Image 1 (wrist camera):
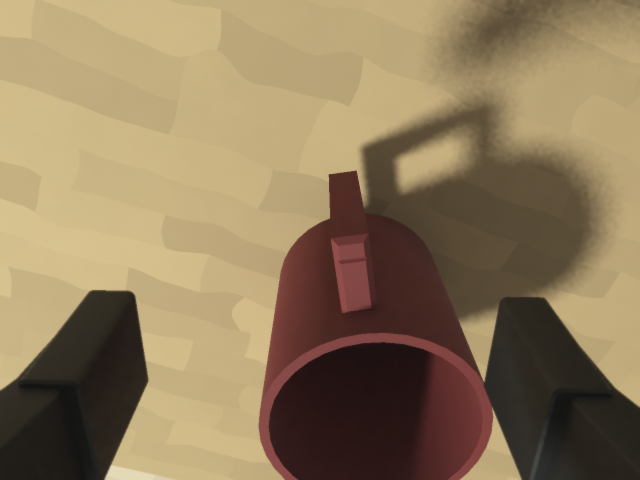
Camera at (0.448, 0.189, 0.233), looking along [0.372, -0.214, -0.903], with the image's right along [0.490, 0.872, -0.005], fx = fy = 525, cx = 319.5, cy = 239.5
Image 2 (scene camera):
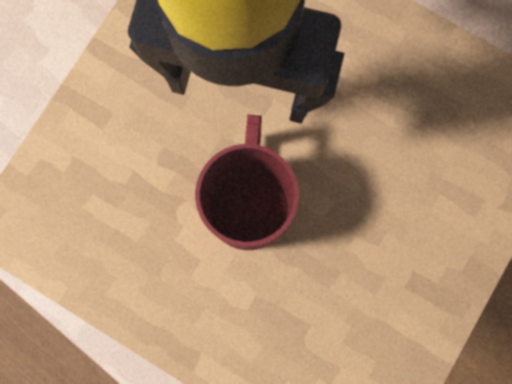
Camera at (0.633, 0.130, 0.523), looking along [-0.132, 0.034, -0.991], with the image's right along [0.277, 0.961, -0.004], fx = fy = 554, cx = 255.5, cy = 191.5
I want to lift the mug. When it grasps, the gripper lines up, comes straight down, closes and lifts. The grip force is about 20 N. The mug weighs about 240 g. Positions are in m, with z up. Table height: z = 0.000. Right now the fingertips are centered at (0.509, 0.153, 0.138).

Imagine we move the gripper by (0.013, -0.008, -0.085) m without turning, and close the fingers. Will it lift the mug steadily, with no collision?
Yes.

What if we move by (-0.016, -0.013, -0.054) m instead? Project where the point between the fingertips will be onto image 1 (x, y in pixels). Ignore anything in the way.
(255, 216)

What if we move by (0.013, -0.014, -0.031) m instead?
(297, 327)

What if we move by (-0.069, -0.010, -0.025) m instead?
(122, 67)

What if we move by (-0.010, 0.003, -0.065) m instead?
(313, 195)

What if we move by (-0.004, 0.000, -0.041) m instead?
(312, 247)

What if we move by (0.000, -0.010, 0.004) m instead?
(278, 369)

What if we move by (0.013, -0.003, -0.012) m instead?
(331, 354)
